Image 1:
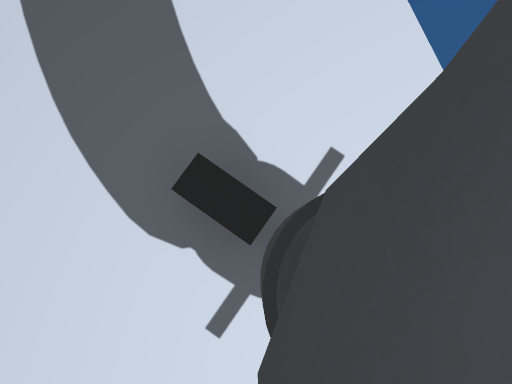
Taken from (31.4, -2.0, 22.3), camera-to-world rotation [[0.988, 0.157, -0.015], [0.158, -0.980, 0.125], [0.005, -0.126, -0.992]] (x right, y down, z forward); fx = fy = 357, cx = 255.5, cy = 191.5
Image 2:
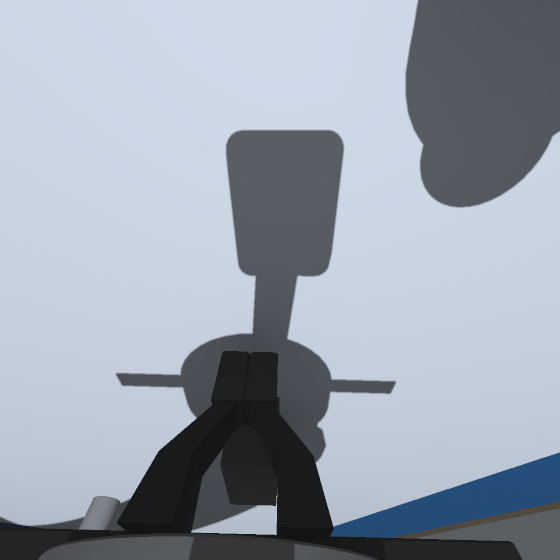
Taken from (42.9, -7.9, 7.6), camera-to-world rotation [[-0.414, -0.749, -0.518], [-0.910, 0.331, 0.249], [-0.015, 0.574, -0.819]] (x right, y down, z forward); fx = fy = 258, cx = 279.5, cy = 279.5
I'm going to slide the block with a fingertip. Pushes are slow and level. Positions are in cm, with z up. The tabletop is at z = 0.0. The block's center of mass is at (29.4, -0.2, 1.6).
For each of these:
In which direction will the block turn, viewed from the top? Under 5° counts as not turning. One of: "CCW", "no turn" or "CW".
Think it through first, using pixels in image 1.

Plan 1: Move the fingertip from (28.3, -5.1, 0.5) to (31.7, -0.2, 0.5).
Center of mass: (226, 201)
Path: (195, 279) to (264, 208)
Looking along the push, its line passes 1.9 cm right of the center of mass.
Pushing on the right turns it counterclockwise.
Answer: CCW
